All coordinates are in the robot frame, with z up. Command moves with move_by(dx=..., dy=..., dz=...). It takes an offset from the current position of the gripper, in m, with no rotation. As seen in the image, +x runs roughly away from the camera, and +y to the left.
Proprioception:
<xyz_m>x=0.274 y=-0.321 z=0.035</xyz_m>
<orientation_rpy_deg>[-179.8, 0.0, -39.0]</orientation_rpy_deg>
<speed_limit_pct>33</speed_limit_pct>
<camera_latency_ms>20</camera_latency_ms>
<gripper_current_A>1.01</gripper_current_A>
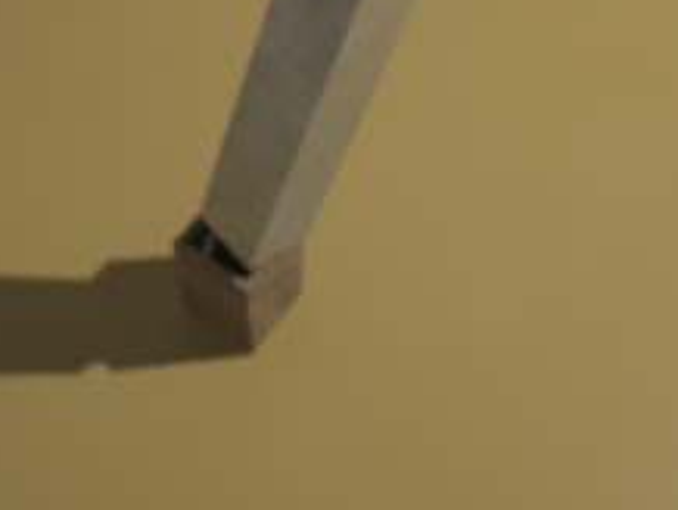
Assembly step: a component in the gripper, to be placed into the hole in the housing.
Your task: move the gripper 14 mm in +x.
move_by(dx=0.014, dy=0.000, dz=0.000)
